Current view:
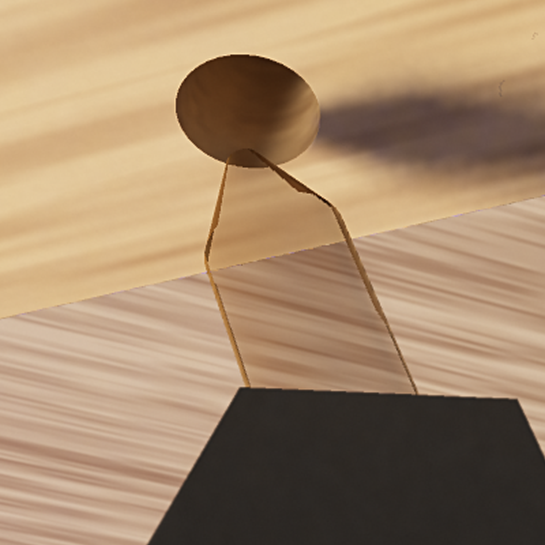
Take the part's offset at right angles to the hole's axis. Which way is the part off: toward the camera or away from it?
Away from the camera, 1 mm.

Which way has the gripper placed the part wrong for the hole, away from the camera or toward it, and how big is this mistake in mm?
Away from the camera, 1 mm.

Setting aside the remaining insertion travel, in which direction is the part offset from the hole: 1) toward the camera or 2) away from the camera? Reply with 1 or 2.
2

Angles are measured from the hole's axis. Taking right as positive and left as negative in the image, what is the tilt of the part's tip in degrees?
-20°

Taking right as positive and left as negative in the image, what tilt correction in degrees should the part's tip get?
20°
